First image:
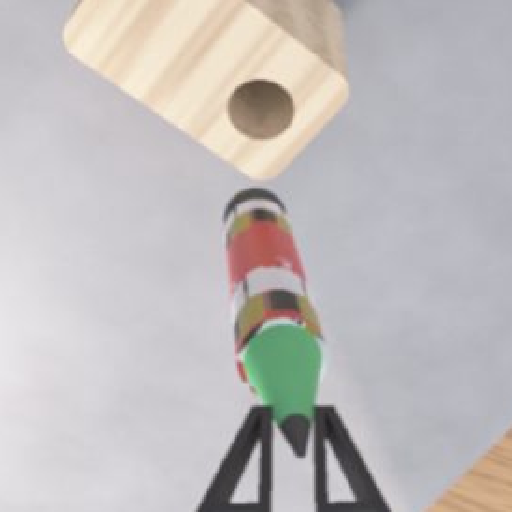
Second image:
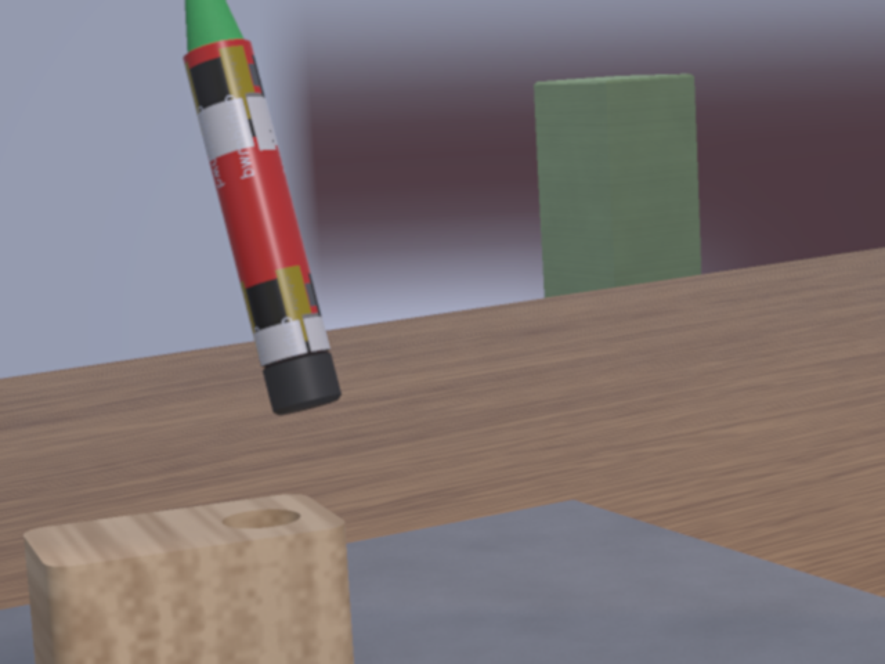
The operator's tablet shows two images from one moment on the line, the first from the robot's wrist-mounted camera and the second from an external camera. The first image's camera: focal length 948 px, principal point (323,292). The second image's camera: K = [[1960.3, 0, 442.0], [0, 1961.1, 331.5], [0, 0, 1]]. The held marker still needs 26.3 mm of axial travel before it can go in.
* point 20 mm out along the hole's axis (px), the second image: (255,431)
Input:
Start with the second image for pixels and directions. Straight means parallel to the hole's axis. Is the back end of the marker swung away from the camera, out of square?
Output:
Yes
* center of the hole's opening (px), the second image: (261,518)
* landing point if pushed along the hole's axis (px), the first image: (257,162)
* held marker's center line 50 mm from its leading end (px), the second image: (252,188)
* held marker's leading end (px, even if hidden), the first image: (255,217)
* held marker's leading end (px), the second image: (308,407)
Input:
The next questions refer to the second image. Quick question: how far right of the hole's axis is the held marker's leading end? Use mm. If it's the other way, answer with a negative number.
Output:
12.0
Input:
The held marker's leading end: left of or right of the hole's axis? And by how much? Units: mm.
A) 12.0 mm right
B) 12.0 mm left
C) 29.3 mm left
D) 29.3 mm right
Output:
A
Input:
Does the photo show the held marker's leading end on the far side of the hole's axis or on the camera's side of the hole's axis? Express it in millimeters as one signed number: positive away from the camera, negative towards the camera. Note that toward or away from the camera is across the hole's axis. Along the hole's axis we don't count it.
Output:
-10.1
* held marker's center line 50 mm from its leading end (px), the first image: (269,291)
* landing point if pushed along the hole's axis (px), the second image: (316,525)
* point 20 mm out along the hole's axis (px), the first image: (259,148)
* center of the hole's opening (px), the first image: (261,110)
